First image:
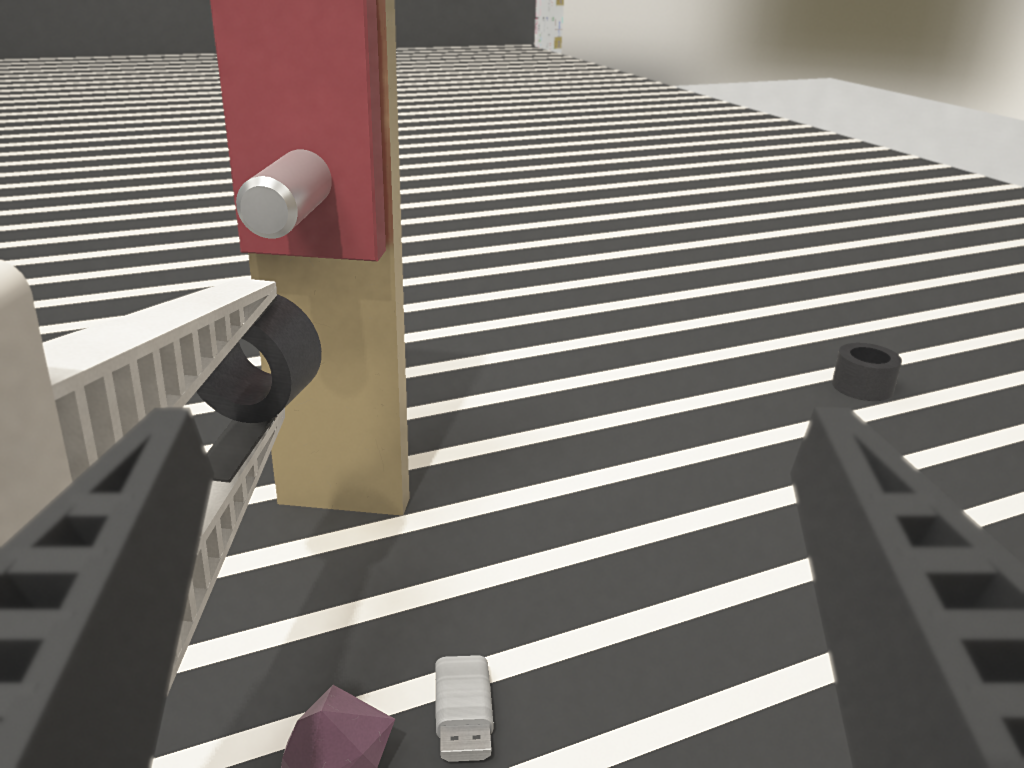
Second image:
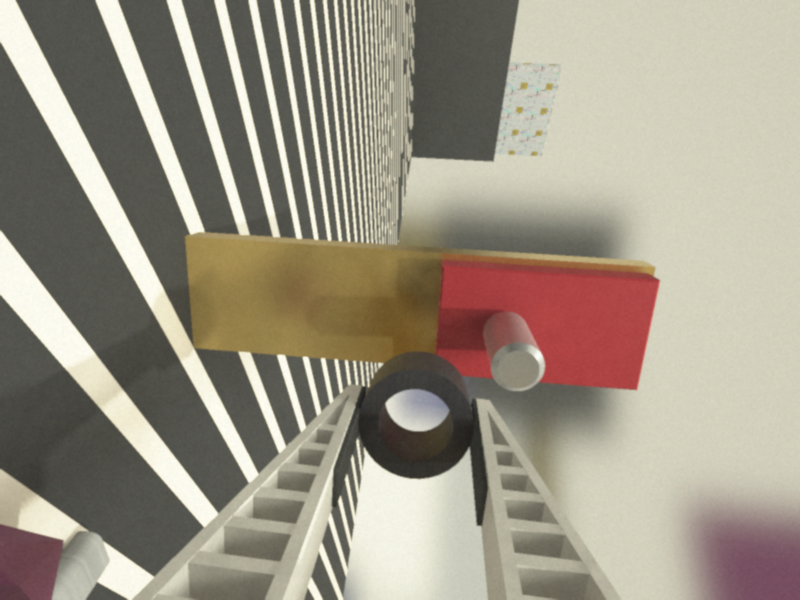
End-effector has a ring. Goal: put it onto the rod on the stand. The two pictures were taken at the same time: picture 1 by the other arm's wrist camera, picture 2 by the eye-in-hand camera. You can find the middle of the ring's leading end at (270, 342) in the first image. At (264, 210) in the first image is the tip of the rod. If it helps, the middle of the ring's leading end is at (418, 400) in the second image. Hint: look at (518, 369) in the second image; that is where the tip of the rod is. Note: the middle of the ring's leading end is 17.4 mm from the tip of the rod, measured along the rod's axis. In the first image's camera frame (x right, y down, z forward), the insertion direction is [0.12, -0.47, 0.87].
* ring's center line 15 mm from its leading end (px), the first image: (243, 365)
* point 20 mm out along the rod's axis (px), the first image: (236, 232)
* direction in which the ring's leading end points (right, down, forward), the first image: [0.25, -0.45, 0.86]
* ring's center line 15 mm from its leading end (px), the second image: (416, 420)
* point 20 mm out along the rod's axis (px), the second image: (528, 398)
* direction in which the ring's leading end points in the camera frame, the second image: [0.07, -0.15, 0.99]
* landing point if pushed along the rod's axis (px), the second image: (420, 375)
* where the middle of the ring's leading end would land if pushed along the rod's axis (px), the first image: (291, 317)
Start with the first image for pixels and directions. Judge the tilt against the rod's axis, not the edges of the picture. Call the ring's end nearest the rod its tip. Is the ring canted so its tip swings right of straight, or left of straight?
Right
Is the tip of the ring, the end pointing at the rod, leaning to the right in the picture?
Yes
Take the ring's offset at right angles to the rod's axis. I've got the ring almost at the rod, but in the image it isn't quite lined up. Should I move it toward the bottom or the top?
top
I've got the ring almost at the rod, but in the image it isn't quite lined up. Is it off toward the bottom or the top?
bottom
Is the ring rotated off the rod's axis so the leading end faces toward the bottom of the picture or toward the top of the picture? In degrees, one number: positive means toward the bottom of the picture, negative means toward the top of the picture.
0
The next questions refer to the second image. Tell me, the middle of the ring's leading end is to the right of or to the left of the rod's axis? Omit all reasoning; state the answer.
left
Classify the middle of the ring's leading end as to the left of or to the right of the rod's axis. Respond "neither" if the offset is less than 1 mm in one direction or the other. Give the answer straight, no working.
left
